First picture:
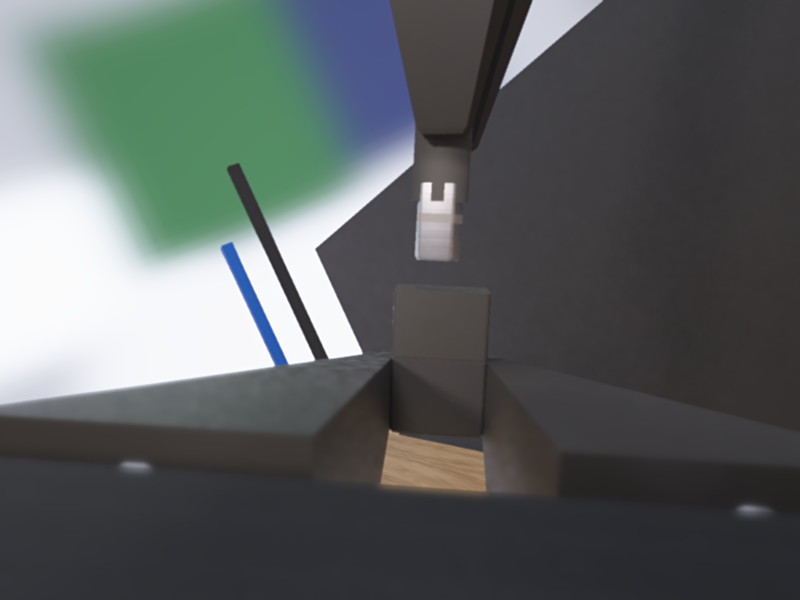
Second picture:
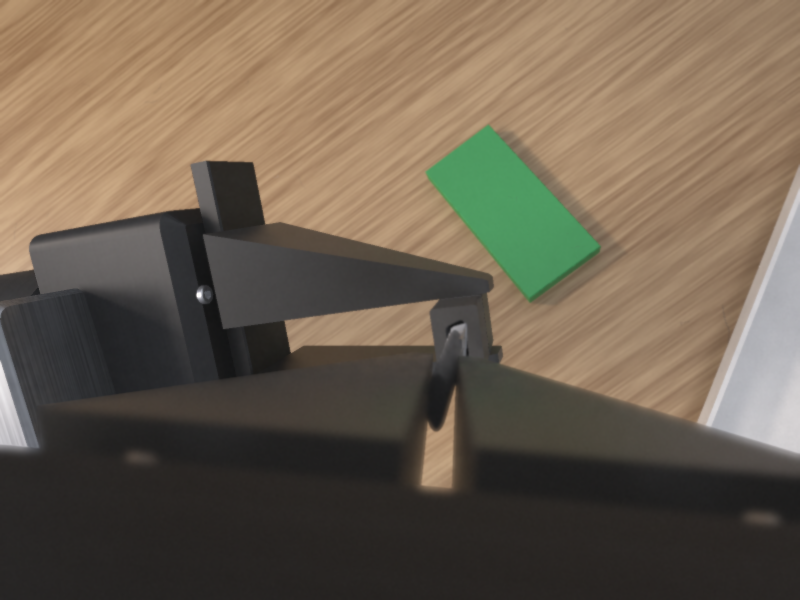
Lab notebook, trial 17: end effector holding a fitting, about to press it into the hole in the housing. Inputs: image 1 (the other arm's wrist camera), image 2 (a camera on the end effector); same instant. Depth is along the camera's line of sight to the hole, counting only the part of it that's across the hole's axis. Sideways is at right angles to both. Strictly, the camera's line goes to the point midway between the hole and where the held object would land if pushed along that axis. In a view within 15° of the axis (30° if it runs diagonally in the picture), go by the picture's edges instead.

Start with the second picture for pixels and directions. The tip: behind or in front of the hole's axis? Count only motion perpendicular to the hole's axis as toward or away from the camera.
In front
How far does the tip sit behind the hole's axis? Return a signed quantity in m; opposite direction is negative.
-0.002
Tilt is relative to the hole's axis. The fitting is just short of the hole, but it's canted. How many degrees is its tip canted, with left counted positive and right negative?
+2°
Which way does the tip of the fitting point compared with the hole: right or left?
Left
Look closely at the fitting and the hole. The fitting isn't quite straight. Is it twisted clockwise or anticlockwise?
clockwise
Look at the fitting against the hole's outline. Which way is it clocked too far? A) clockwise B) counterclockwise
A
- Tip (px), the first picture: [435, 260]
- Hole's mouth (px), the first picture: [442, 288]
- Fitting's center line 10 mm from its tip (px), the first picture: [439, 201]
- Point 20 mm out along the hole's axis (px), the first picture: [447, 168]
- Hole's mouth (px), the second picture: [457, 340]
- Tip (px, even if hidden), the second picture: [459, 339]
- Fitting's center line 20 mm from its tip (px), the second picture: [448, 369]
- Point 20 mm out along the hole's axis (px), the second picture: [443, 368]
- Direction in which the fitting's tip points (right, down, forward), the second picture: [0.20, -0.21, 0.96]
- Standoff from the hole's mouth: 0.005 m
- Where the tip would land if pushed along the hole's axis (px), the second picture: [461, 334]
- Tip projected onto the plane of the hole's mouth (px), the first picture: [434, 287]
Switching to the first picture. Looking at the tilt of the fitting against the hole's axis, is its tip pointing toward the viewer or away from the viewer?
Toward
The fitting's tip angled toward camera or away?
toward
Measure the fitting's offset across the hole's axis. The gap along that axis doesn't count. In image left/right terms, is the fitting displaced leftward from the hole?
Yes
